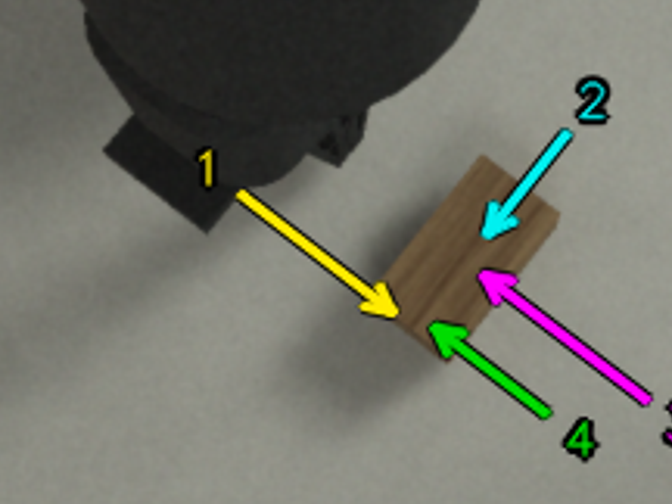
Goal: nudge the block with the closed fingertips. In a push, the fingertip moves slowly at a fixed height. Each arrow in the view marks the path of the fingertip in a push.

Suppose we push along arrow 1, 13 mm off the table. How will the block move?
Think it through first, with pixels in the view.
The push goes from [241, 195] to [391, 311].
In the view, it goes mostly right.
The center of mass is at [464, 260].
The push's line passes below the center of mass.
Pushing right, below the center of mass, turns it counterclockwise.
Answer: It slides, and turns counterclockwise by about 15° (seen from above).
